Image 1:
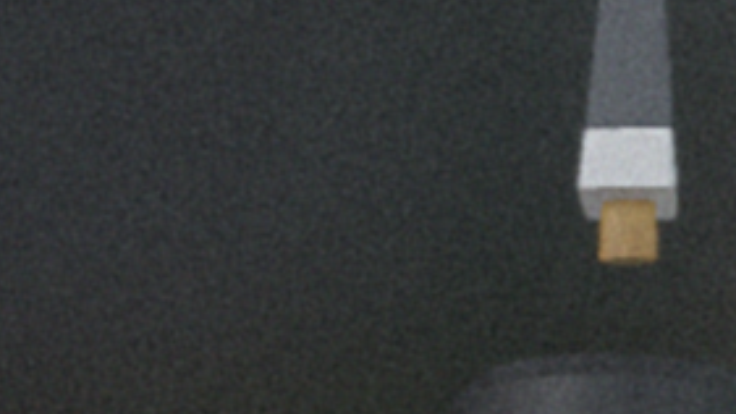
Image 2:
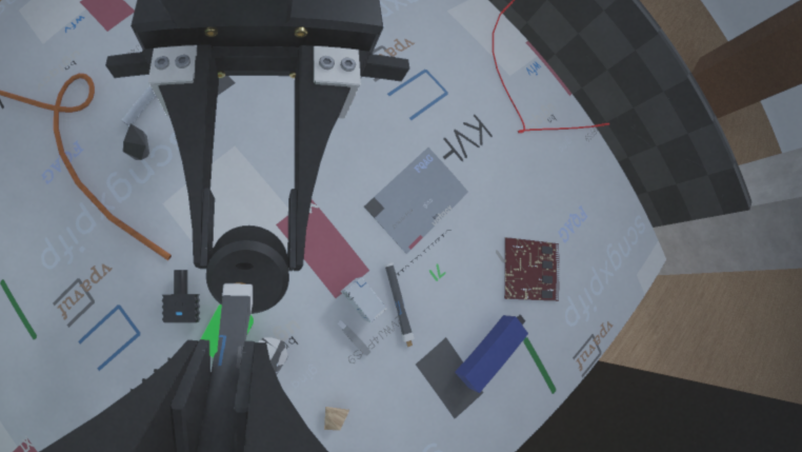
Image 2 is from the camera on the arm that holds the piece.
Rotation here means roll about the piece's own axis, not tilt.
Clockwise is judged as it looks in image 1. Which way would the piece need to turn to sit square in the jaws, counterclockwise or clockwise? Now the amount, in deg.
0°
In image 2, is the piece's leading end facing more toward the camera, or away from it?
Away
